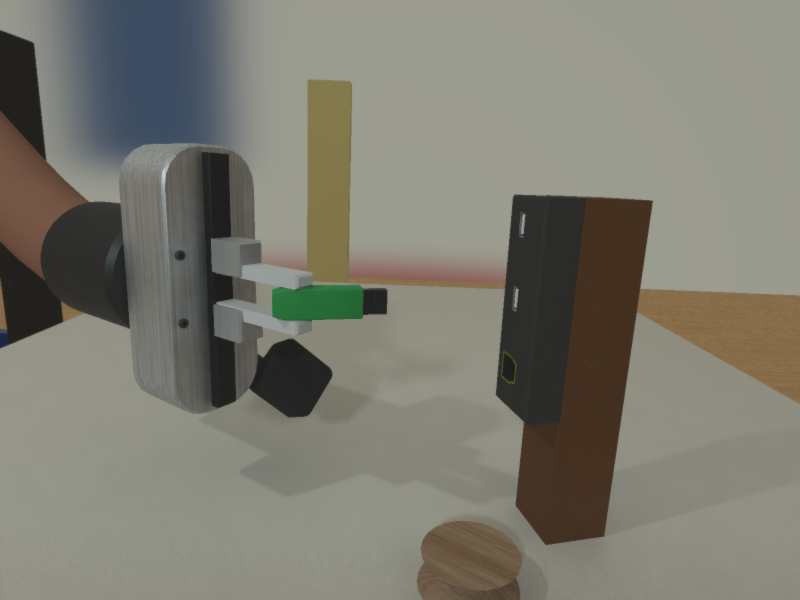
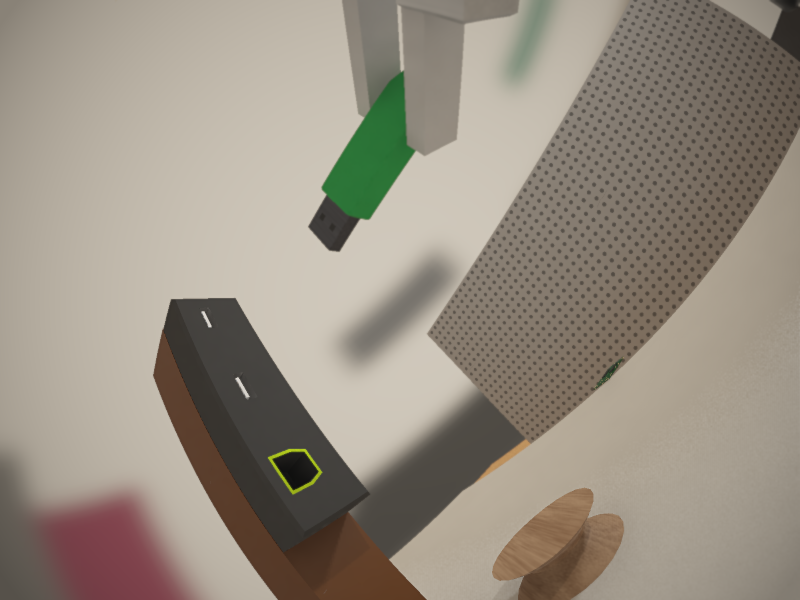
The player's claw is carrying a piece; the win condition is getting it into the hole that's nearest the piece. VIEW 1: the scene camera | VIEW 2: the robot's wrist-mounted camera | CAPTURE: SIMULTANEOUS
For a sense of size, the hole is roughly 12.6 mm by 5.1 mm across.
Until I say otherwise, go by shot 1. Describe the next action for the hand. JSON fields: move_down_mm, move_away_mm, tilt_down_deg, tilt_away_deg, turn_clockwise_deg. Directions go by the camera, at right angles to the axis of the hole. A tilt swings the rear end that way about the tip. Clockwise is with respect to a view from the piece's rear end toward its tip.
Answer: {"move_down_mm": -0.1, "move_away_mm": -0.2, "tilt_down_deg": 0, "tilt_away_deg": 0, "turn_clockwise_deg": 0}
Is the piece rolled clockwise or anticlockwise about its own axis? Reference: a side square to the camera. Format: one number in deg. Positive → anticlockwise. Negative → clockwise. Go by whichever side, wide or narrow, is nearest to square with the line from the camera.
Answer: -13
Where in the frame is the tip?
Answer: x=386, y=301
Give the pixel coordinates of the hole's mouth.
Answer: x=515, y=298
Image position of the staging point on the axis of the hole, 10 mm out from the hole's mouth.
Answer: x=497, y=299
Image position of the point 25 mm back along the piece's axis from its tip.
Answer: x=334, y=302
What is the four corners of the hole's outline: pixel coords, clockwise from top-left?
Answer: x=514, y=285, x=518, y=287, x=516, y=311, x=511, y=309
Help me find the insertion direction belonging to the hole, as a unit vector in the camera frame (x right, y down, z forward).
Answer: [0.97, -0.02, 0.25]
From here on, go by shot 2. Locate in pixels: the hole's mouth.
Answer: x=244, y=385
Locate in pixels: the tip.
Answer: x=323, y=239
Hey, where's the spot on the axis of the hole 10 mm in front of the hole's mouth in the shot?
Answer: x=252, y=369
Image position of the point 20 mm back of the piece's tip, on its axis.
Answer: x=359, y=180
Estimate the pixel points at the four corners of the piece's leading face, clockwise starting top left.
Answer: x=307, y=226, x=318, y=228, x=339, y=252, x=328, y=251
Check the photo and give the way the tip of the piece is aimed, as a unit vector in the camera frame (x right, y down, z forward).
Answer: [-0.55, 0.74, 0.38]
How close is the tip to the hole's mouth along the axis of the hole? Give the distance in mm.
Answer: 67.3 mm
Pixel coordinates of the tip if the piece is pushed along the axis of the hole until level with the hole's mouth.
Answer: x=244, y=386
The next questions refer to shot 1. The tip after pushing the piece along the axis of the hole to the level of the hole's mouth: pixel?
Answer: x=515, y=299
